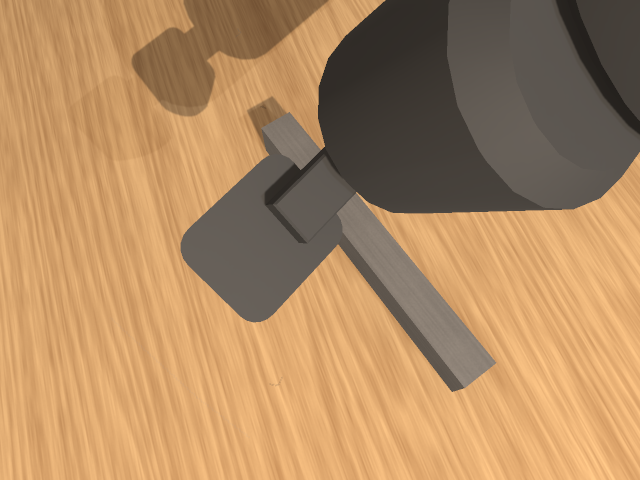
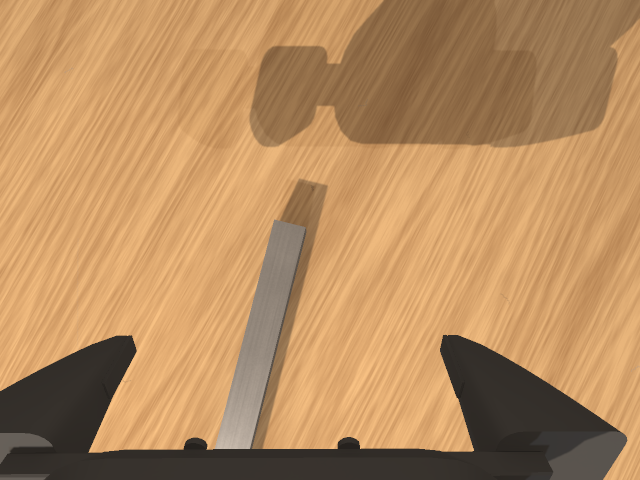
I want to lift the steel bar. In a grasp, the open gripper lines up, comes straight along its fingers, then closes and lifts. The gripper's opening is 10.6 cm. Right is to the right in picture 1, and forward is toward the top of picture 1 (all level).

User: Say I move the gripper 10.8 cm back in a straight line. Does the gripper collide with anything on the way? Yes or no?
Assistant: No
